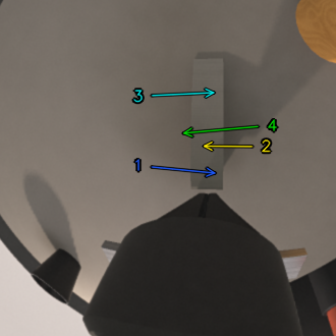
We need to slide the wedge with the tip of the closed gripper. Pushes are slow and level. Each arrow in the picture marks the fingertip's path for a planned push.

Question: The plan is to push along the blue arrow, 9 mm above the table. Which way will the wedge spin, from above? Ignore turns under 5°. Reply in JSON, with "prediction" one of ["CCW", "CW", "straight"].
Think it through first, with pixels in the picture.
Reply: The push goes from (151, 167) to (214, 172).
In the picture, it goes mostly right.
The center of mass is at (208, 135).
The push's line passes below the center of mass.
Pushing right, below the center of mass, turns it counterclockwise.
Answer: {"prediction": "CCW"}
